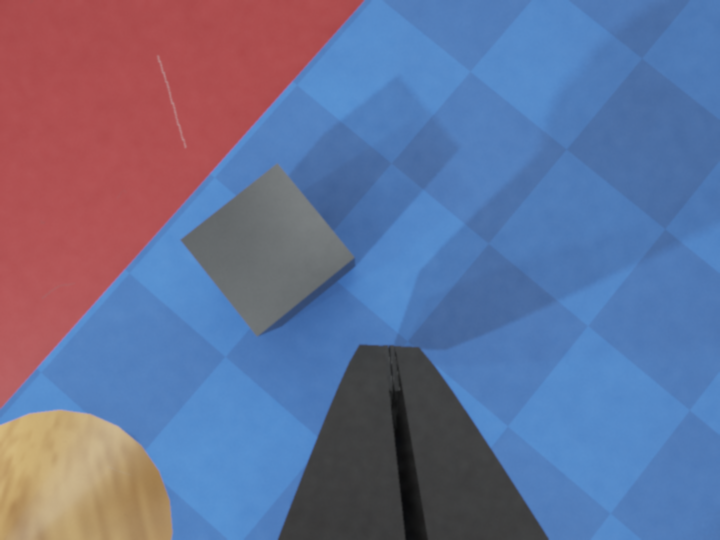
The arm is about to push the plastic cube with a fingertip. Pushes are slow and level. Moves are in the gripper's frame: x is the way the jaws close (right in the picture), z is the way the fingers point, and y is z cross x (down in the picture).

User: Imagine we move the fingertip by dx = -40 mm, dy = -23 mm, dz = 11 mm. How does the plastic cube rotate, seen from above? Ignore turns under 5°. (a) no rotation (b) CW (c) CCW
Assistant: b

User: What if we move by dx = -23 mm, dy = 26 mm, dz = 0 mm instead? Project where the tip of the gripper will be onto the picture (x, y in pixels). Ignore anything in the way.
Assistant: (311, 432)

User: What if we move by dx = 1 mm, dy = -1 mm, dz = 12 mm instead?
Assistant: (386, 343)

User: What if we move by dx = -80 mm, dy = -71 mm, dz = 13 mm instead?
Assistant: (108, 105)

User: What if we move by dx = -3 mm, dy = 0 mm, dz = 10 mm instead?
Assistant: (377, 351)

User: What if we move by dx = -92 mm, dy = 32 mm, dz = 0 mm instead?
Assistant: (103, 436)
